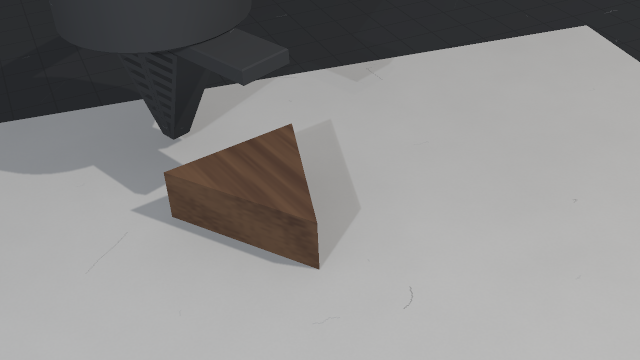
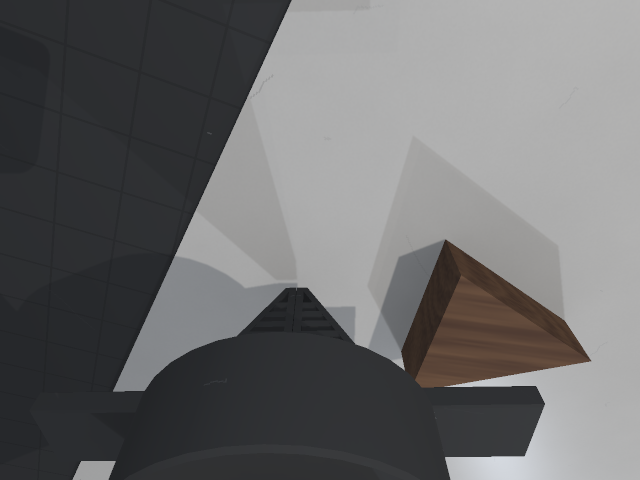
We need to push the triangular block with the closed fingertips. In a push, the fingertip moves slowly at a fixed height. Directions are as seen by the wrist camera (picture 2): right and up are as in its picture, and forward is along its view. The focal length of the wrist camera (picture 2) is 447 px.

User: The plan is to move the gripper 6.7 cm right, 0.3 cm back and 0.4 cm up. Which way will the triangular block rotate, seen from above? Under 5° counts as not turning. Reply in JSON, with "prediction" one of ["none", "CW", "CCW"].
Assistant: {"prediction": "CW"}
